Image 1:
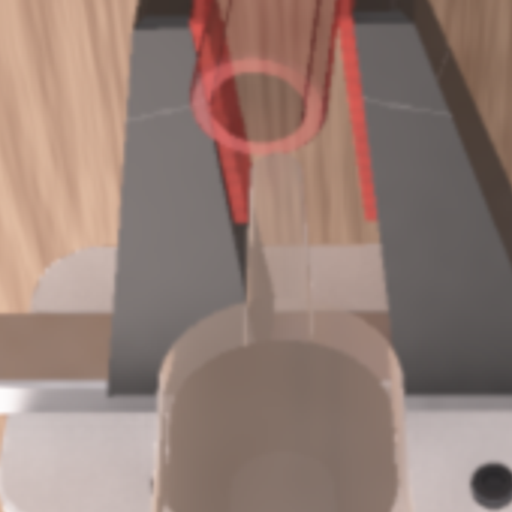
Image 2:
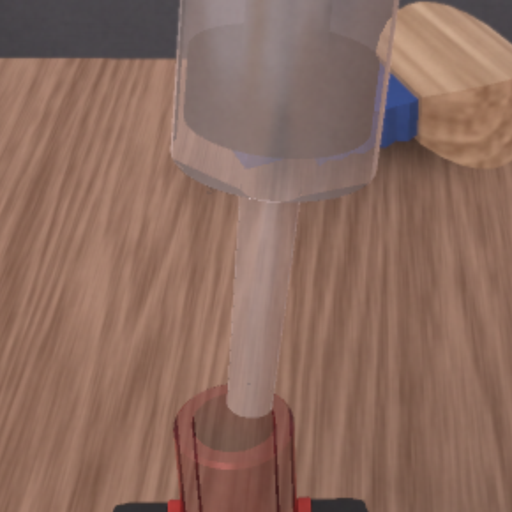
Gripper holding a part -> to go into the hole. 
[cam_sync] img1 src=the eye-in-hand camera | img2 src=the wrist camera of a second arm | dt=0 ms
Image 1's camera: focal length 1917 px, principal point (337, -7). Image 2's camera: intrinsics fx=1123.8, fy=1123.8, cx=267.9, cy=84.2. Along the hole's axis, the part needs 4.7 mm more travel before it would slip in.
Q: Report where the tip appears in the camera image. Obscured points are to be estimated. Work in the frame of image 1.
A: (276, 172)

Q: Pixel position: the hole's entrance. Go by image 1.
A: (257, 108)

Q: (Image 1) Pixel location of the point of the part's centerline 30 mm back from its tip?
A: (281, 445)

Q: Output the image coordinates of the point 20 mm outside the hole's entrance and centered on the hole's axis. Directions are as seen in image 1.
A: (228, 290)

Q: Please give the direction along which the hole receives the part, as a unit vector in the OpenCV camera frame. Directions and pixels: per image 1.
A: [0.08, -0.63, 0.77]

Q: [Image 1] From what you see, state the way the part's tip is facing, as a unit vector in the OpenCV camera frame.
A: [-0.04, -0.55, 0.84]

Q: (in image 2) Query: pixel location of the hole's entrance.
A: (233, 421)

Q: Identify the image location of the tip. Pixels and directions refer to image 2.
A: (249, 403)

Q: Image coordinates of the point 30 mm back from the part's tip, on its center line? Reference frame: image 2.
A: (279, 96)

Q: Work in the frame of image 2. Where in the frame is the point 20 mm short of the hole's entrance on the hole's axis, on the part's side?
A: (222, 245)

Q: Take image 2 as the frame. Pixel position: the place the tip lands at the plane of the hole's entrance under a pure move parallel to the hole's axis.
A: (251, 442)

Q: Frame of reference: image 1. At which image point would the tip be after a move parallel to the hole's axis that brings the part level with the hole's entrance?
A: (282, 133)

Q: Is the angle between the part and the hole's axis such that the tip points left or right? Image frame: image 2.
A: Left

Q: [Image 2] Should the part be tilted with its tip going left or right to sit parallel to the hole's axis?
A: Right

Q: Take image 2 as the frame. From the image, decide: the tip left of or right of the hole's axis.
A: Right

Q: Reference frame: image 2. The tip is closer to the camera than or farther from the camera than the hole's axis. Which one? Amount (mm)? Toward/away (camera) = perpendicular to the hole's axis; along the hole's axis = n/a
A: Closer, 3.0 mm

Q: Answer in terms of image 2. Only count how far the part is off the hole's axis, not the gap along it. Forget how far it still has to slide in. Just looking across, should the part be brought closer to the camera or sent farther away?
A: farther away

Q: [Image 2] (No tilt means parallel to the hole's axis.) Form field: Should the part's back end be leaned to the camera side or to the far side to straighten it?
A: The back end should be leaned 5° to the camera side.
